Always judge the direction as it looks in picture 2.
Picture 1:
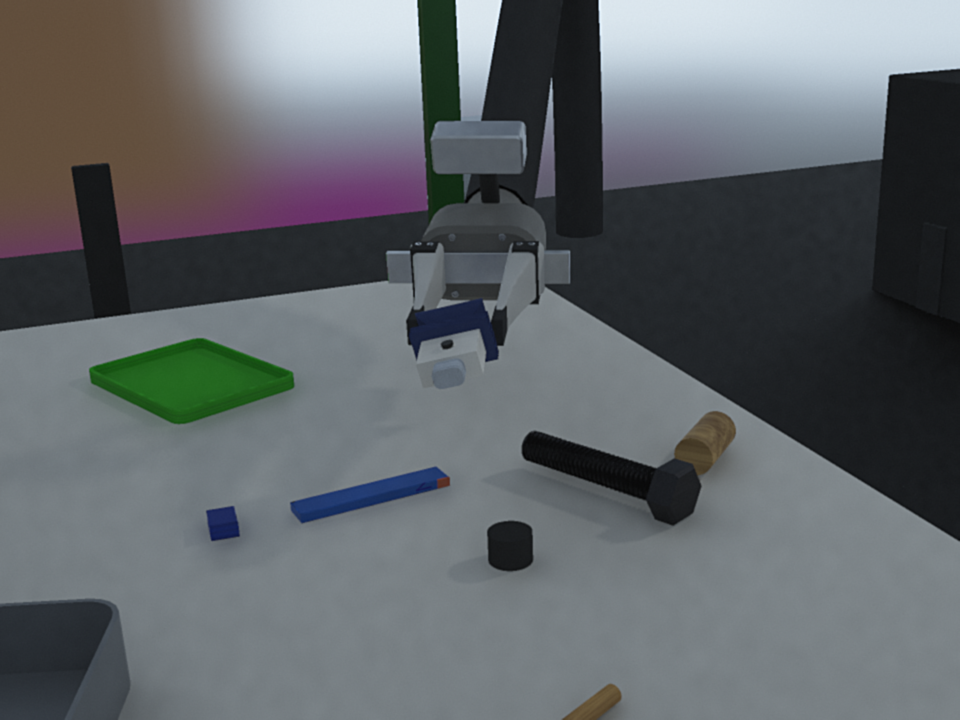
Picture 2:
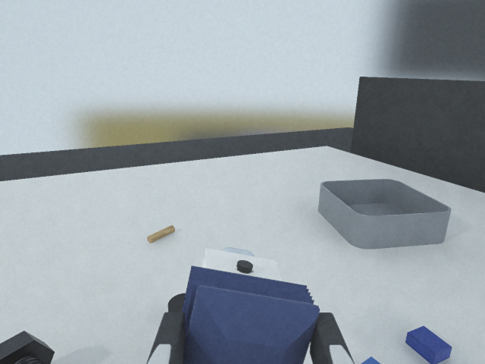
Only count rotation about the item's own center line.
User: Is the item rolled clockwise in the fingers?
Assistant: yes

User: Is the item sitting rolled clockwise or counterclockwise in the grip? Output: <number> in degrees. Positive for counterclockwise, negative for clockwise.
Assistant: -12
